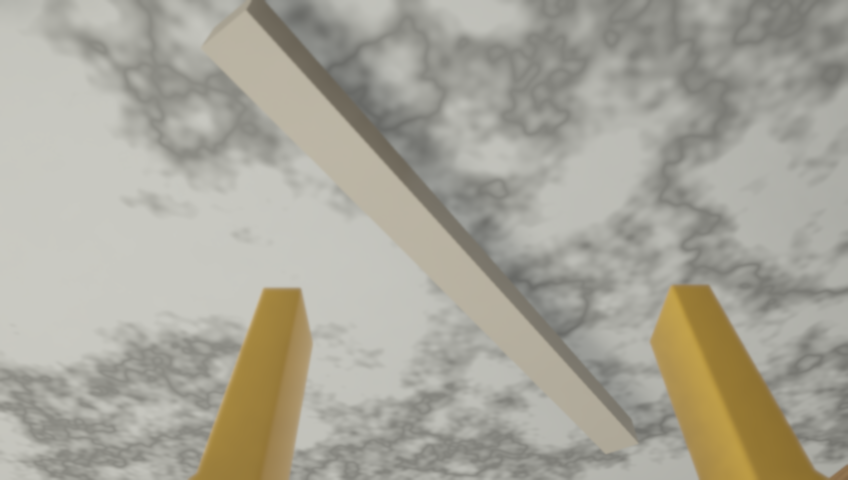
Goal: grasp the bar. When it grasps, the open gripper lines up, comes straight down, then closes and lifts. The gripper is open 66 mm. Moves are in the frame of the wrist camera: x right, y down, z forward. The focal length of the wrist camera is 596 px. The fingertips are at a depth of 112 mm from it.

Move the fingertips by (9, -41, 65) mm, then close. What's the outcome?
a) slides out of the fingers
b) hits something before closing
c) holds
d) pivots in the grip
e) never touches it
b

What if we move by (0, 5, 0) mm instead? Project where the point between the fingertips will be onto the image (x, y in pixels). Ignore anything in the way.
(483, 342)

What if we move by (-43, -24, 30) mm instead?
(289, 200)

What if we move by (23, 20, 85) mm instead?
(527, 344)

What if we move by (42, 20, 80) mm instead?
(588, 346)
